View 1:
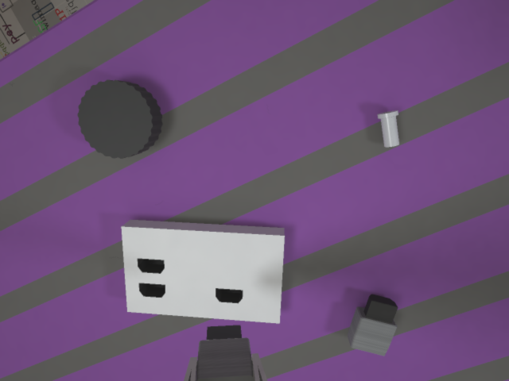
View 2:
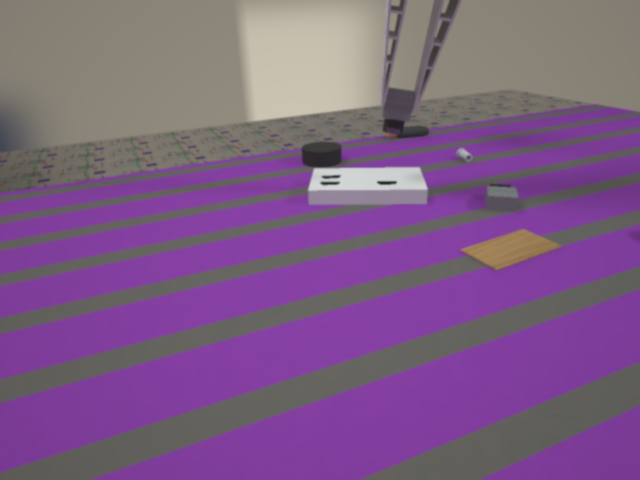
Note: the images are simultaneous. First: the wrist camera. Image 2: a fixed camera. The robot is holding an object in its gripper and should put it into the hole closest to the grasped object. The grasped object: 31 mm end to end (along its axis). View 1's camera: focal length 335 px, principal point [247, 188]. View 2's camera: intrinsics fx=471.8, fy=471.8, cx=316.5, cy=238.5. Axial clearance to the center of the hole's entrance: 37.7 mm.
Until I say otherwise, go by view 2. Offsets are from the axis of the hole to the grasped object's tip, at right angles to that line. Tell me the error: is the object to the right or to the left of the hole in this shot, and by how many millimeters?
To the right, 3 millimeters
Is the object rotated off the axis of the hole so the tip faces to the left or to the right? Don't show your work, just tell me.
left
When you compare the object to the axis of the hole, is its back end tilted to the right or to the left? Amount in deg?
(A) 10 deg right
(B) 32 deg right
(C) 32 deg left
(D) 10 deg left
A
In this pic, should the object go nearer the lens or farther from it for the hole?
Nearer
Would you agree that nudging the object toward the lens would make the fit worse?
No
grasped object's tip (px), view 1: [224, 333]
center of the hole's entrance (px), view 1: [229, 295]
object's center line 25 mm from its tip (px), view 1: [225, 377]
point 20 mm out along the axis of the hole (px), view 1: [223, 317]
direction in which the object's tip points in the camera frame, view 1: [-0.08, -0.24, 0.97]
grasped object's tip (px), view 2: [392, 132]
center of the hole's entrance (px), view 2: [387, 182]
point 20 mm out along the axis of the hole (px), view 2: [387, 157]
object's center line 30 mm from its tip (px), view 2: [400, 91]
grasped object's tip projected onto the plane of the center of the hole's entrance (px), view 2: [390, 180]
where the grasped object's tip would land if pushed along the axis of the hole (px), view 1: [234, 288]
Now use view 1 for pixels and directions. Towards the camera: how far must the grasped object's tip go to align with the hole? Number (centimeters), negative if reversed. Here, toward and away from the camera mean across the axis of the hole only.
-0.5
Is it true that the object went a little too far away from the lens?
No
